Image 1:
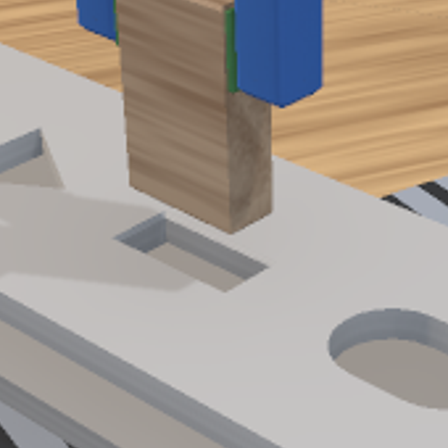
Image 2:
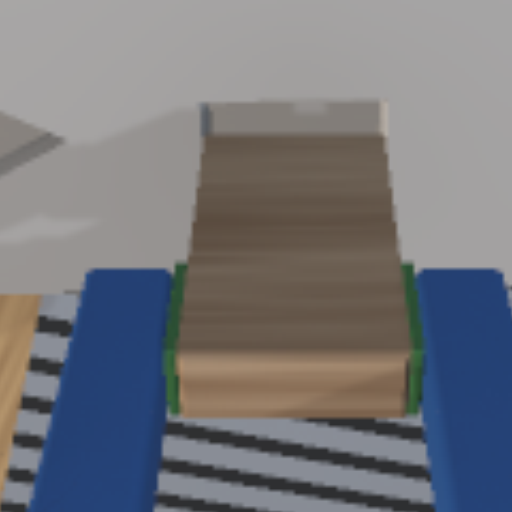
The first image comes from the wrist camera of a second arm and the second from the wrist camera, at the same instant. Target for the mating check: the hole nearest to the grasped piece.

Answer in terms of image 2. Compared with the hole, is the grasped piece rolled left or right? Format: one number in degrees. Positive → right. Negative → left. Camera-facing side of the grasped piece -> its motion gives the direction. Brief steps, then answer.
Across its tip, its midline runs from (210, 160) to (378, 160)
Matched to the hole, that would run from (210, 161) to (378, 158)
So it's rolled about 1° right
Final answer: +1
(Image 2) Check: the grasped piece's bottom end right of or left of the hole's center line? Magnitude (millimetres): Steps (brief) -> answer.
Tip at (294, 160), hole at (294, 136)
Gap along the axis ≈ 9.5 mm
Pushed straight in, it lands at (294, 124)
Its miss has a component of 0.2 px left
Scale that way ≈ 6.07 px/mm
Offset = 0.2 / 6.07 = 0.0 mm
Final answer: 0.0 mm
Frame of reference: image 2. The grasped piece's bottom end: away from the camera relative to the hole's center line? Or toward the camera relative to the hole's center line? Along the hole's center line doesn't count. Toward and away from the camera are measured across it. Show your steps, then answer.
Image 2: tip at (294, 160), hole at (294, 136)
Image 1: tip at (200, 202), hole at (193, 249)
Let g be the gap along the axis, d the offset away from image 2's camera, and s the offset to the right in image 2
s ≈ 0.0 mm
In image 2 it looks 3.6 mm out along the axis: 0.59 g + 0.81 d = 3.6
In image 1 it looks 9.0 mm out along the axis: 0.86 g - 0.35 d - 0.38 s = 9.0
Solving: g = 9.5 mm, d = -2.5 mm
Final answer: toward
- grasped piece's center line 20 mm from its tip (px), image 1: (196, 107)
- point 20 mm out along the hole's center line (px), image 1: (188, 158)
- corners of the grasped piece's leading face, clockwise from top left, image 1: (135, 189), (172, 171), (267, 215), (230, 235)
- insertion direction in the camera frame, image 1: [-0.02, 0.86, 0.50]
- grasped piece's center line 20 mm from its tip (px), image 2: (294, 247)
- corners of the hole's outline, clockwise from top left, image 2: (205, 107), (382, 104), (381, 165), (209, 168)
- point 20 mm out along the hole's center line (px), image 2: (294, 216)
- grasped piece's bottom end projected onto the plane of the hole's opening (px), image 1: (202, 245)
